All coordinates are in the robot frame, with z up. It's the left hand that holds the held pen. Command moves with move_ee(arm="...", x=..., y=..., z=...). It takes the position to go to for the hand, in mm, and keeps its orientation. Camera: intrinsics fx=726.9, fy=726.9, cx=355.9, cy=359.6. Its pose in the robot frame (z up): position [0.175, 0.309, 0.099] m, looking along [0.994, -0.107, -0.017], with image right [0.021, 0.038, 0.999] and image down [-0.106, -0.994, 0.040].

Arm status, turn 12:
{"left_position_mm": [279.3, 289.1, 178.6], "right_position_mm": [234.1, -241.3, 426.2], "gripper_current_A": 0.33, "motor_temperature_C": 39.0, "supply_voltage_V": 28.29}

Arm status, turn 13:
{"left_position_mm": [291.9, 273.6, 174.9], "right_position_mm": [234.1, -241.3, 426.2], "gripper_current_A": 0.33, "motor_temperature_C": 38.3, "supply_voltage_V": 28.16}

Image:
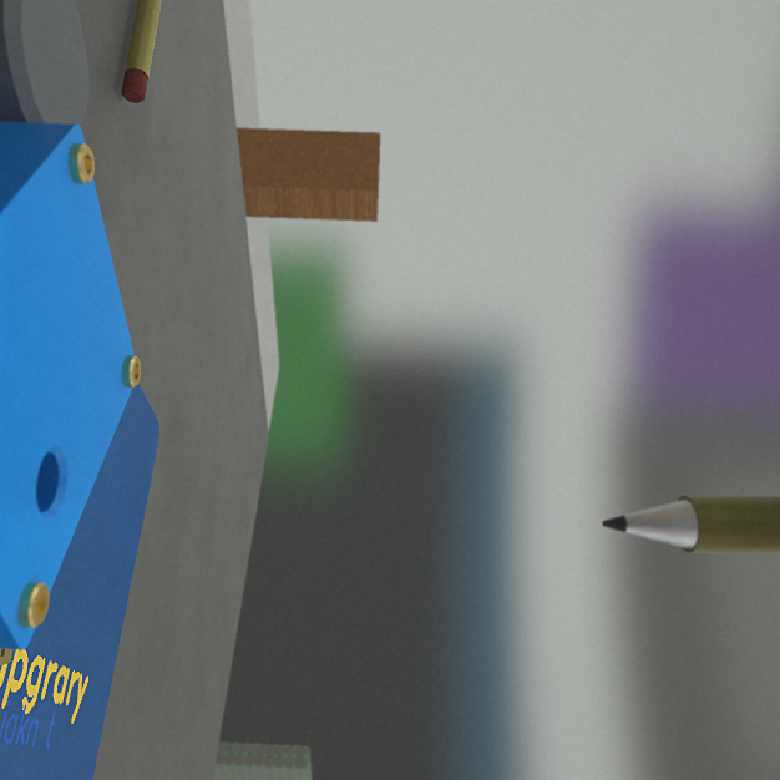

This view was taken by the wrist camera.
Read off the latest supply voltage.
28.16 V
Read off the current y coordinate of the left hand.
273.6 mm
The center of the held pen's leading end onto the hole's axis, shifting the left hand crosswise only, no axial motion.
move_ee(arm="left", x=295.1, y=275.5, z=174.9)
